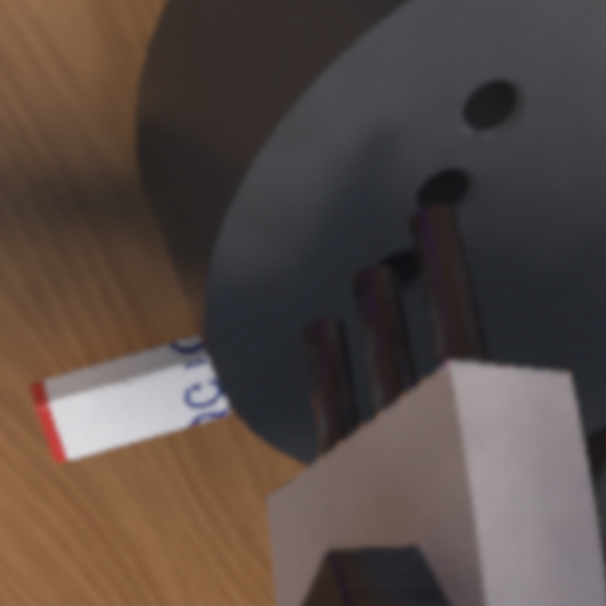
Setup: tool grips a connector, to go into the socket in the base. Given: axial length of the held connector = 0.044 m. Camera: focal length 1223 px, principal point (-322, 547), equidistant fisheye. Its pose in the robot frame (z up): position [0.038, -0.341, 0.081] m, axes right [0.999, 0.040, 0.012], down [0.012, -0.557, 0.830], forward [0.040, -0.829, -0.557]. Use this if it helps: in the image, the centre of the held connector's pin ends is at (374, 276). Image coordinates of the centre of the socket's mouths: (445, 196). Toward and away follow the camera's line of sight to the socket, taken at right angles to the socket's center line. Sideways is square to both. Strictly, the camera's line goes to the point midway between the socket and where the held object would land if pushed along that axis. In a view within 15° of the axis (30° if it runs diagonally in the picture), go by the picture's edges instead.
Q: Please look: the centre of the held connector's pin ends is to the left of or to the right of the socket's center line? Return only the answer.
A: Left
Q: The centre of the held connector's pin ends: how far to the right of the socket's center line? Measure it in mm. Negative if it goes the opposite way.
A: -11
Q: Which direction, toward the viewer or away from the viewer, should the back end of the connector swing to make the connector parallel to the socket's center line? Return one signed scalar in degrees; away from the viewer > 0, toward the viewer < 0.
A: -12.0
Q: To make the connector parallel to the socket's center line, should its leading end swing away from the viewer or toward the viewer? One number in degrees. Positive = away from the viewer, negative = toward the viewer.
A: 12.0
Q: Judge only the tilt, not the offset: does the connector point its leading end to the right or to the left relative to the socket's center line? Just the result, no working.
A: Right
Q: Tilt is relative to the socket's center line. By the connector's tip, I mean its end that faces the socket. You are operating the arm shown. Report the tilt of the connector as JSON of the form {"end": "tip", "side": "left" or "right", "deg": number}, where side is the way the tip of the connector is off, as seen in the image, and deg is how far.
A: {"end": "tip", "side": "right", "deg": 15.4}
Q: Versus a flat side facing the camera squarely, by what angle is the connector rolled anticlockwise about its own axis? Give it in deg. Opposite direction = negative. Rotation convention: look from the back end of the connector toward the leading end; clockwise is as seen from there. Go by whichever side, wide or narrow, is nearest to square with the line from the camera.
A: -33.6
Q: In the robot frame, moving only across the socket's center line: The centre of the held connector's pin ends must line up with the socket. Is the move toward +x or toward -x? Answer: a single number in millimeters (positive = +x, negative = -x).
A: 14
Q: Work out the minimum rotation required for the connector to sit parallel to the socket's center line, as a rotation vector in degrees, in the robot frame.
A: [-19, 1, 0]
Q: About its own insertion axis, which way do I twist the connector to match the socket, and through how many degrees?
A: Clockwise, through 4.0 degrees.
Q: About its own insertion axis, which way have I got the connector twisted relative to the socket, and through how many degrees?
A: Counterclockwise, through 4.0 degrees.
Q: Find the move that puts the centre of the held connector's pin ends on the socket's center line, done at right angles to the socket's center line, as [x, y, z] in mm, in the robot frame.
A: [13.9, 2.6, 0.0]
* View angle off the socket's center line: 50.0°
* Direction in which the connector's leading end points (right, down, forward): [0.02, -0.97, 0.25]
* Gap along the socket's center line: 12 mm
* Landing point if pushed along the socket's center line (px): (333, 198)
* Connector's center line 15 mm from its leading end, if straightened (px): (430, 393)
